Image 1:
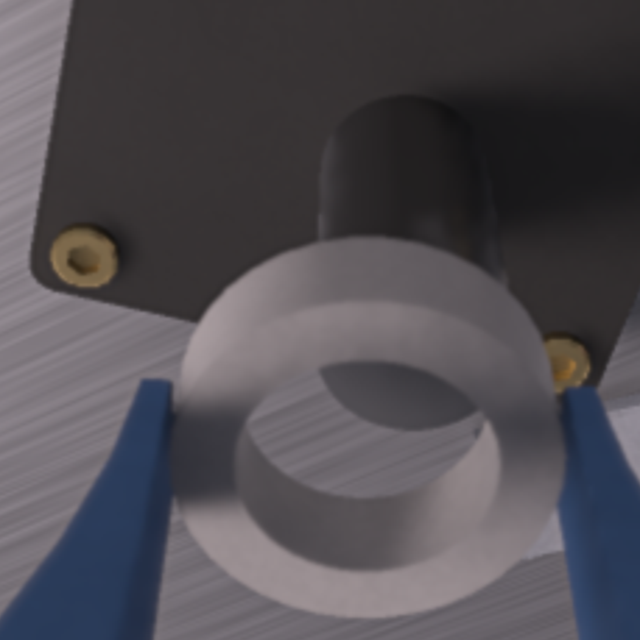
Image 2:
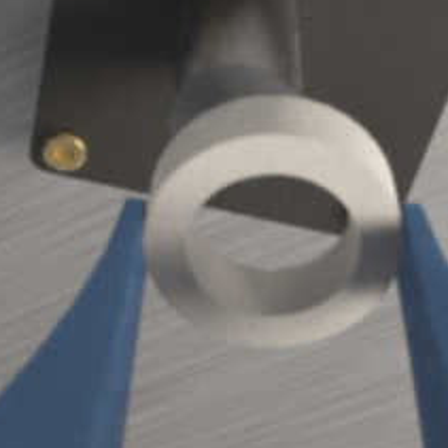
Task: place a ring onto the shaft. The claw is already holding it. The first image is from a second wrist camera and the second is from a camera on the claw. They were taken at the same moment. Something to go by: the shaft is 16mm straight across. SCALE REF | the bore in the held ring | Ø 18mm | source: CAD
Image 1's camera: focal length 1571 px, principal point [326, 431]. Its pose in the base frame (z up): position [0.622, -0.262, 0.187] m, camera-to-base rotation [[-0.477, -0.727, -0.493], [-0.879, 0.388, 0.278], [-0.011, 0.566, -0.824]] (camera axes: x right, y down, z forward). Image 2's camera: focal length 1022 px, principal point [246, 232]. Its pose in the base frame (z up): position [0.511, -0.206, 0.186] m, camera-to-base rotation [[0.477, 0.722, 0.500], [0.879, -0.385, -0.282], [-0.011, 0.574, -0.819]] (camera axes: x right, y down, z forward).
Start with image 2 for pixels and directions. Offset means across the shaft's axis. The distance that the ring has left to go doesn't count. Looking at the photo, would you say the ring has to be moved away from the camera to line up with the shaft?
No
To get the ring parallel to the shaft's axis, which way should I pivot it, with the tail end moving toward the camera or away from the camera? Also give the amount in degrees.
away, 1°
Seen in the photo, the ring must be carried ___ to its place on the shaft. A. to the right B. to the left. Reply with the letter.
B
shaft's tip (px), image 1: [415, 348]
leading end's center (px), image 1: [365, 399]
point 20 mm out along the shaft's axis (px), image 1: [426, 498]
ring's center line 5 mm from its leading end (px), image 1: [366, 439]
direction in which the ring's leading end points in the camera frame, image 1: [0.01, -0.58, 0.82]
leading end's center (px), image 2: [272, 203]
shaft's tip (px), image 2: [236, 125]
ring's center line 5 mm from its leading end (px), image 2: [272, 228]
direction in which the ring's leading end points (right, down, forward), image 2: [0.01, -0.56, 0.83]
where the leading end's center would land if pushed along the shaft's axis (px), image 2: [271, 147]
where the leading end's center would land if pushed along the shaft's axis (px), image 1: [364, 315]
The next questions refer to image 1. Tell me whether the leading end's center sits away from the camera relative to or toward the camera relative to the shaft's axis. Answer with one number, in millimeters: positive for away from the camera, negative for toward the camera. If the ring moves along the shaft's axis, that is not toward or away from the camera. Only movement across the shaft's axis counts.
-3.3
